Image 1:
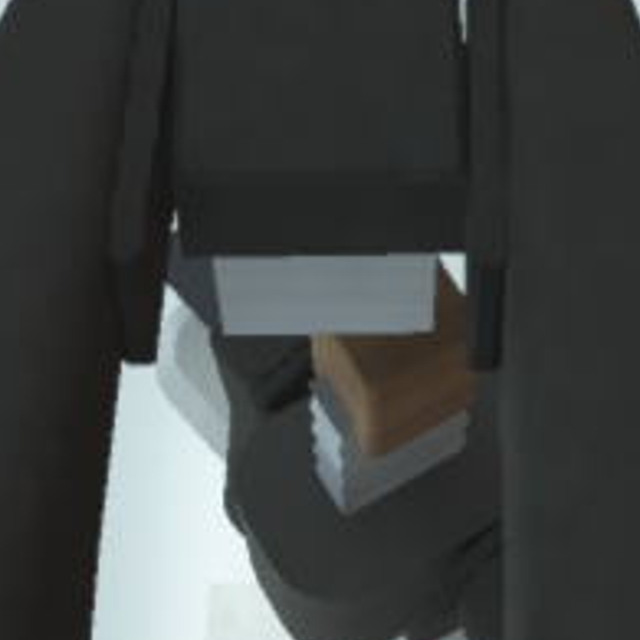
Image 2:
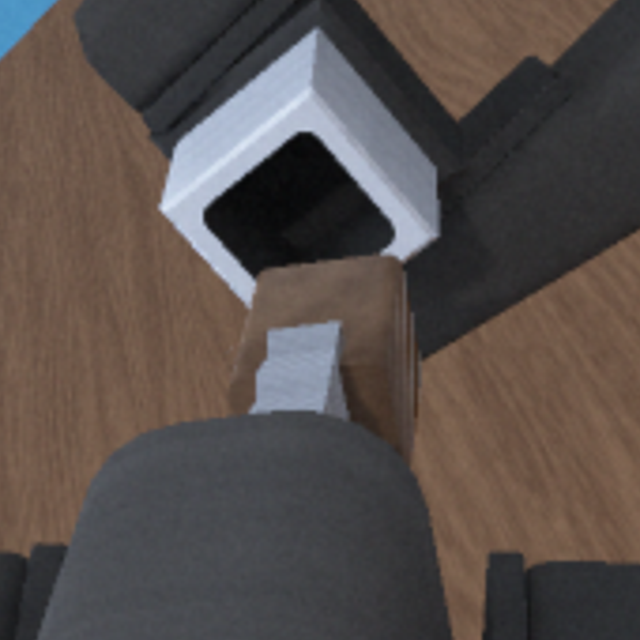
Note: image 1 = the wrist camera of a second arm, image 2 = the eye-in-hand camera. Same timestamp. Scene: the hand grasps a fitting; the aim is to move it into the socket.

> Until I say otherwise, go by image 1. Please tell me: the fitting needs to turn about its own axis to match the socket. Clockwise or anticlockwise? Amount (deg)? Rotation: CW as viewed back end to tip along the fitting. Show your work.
Across its tip, its midline runs from [338, 337] to [449, 276]
Matched to the socket, that would run from [329, 307] to [459, 305]
So it's rolled about 30° clockwise
Final answer: Anticlockwise, 30 degrees
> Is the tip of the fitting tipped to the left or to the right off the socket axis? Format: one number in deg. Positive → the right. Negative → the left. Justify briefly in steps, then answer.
Tip at [394, 306]
50 mm back along its center line: [390, 502]
If it were straight, that would be at [390, 541]
The difference has a component of 1.4 px to the right
At about 10.83 px/mm, that's 1.4 / 10.83 = 0.1 mm
Its back end leans asin(0.1 / 50) = 0° that way
Final answer: 0
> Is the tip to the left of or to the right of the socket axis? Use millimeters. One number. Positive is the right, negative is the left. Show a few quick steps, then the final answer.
Tip at [394, 306], socket at [327, 243]
Gap along the axis ≈ 9.4 mm
Pushed straight in, it lands at [395, 246]
Its miss has a component of 67.7 px to the right
Scale that way ≈ 14.88 px/mm
Offset = 67.7 / 14.88 = 4.5 mm
Final answer: +4.5
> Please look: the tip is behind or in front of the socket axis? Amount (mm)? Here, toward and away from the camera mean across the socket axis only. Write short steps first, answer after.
Image 1: tip at [394, 306], socket at [327, 243]
Image 2: tip at [340, 325], socket at [299, 225]
Let g be the gap along the axis, d the offset away from image 1's camera, and s the offset to the right in image 1
s ≈ 4.5 mm
In image 1 it looks 4.7 mm out along the axis: 0.46 g - 0.89 d + 0.03 s = 4.7
In image 2 it looks 6.1 mm out along the axis: 0.36 g + 0.68 d + 0.64 s = 6.1
Solving: g = 9.4 mm, d = -0.3 mm
Final answer: In front, 0.3 mm
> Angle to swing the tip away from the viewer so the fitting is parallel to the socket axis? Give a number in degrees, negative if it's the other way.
+4
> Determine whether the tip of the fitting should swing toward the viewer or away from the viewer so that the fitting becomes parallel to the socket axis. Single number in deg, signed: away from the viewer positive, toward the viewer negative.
+4
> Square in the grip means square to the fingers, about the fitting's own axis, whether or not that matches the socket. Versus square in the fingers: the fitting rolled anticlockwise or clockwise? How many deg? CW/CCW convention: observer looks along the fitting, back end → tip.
Anticlockwise, 11 degrees
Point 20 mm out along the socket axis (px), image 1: [333, 365]
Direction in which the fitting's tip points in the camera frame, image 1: [-0.01, -0.45, -0.89]
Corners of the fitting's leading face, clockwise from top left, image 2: [258, 270], [397, 252], [421, 378], [286, 395]
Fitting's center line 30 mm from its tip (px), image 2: [295, 563]
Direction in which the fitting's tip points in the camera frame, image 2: [0.06, -0.58, 0.82]
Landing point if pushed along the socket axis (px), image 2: [344, 271]
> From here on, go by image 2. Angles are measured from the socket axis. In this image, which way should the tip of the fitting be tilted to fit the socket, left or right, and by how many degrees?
Left, 3 degrees
